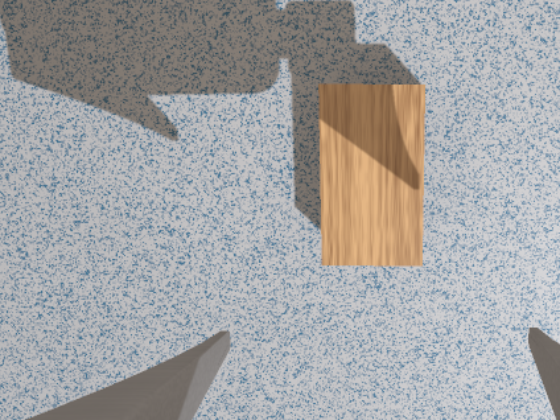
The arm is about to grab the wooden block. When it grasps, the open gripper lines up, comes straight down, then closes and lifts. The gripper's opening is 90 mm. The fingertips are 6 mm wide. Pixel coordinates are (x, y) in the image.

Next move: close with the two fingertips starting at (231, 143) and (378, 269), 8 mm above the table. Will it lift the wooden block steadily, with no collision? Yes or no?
No
